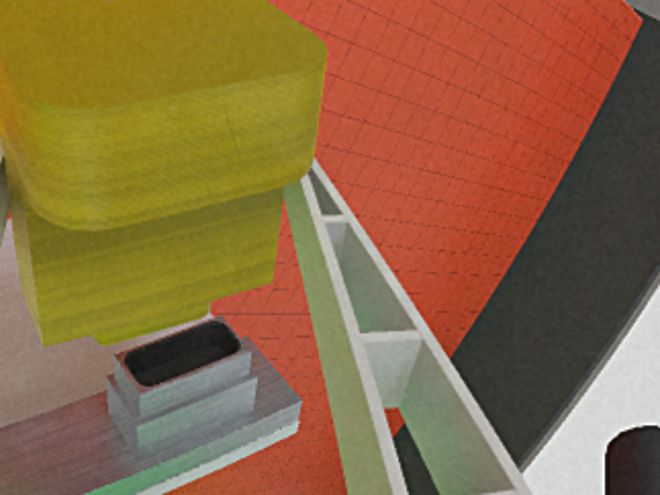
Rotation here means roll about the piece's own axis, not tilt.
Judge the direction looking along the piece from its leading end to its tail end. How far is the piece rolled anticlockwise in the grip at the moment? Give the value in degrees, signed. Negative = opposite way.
-21.4
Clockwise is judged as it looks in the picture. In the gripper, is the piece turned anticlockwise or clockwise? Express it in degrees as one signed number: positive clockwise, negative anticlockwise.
-21.4
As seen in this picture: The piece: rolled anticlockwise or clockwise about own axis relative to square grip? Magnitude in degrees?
21.4° anticlockwise
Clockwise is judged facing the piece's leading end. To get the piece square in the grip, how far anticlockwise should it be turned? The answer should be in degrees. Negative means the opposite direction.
+21.4
